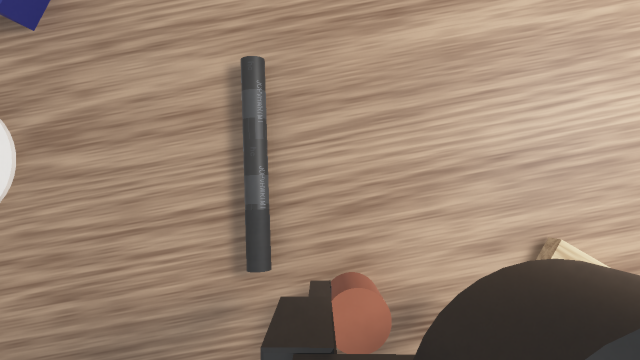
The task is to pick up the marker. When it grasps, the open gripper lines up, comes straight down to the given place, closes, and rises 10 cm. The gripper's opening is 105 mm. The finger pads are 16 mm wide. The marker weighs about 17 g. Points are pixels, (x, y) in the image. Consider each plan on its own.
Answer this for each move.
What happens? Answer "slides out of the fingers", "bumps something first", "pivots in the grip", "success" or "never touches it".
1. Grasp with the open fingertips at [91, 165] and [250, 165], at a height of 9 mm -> bumps something first
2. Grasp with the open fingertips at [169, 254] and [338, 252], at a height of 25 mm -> never touches it
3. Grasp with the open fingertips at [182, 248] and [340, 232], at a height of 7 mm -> success
